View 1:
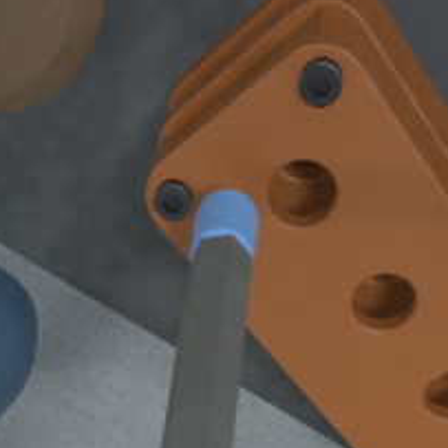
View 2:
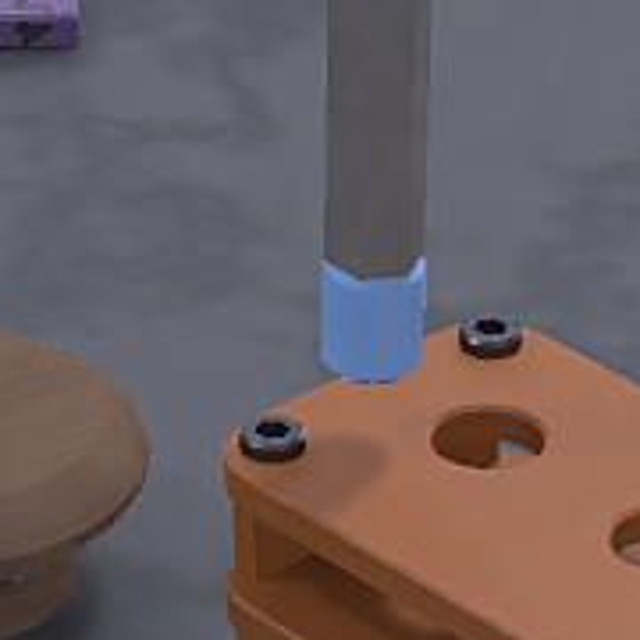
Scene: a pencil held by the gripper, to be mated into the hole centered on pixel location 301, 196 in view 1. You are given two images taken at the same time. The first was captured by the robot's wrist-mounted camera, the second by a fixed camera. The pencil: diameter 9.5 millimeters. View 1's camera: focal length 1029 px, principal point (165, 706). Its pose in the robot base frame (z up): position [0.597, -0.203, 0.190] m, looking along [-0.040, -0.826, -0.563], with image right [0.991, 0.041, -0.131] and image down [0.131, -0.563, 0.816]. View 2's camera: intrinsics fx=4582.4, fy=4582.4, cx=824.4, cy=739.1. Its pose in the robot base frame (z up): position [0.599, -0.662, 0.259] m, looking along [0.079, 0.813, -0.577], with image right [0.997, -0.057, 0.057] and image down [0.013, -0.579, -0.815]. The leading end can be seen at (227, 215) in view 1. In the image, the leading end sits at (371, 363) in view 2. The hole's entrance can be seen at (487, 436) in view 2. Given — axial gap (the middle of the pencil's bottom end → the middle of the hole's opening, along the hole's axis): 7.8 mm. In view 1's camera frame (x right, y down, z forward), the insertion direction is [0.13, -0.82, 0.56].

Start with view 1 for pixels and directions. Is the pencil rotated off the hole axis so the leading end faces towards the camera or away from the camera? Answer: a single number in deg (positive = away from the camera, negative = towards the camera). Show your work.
If it were straight, the pencil would be seen about 30° from end-on
It's seen about 32° from end-on
Its rear end leans 32 - 30 = 2° away from the camera, so its leading end points towards the camera
=> -2

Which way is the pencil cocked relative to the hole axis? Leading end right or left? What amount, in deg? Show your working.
Leading end at (227, 215)
30 mm back along its center line: (210, 341)
If it were straight, that would be at (206, 335)
The difference has a component of 4.7 px right
At about 7.26 px/mm, that's 4.7 / 7.26 = 0.6 mm
Its rear end leans asin(0.6 / 30) = 1° that way, so its leading end points left
=> left, 1°

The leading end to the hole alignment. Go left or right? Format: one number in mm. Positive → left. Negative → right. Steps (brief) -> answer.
Leading end at (227, 215), hole at (301, 196)
Gap along the axis ≈ 7.8 mm
Pushed straight in, it lands at (232, 188)
Its miss has a component of 69.6 px left
Scale that way ≈ 6.34 px/mm
Offset = 69.6 / 6.34 = 11.0 mm
=> -11.0
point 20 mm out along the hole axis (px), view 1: (293, 269)
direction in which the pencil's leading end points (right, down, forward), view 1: [0.11, -0.84, 0.54]
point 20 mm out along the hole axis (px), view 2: (490, 251)
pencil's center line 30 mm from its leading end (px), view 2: (378, 80)
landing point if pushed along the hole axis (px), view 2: (371, 434)
